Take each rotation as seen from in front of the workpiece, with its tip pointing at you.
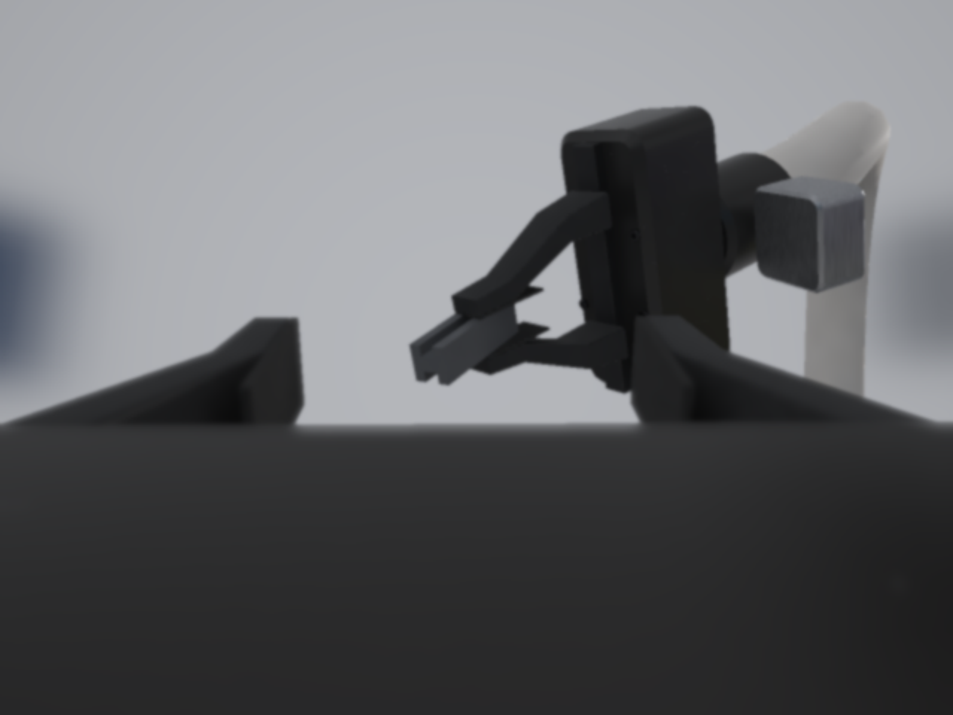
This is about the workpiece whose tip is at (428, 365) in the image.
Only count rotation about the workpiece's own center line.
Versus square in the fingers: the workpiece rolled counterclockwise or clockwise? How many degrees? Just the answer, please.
clockwise, 2°
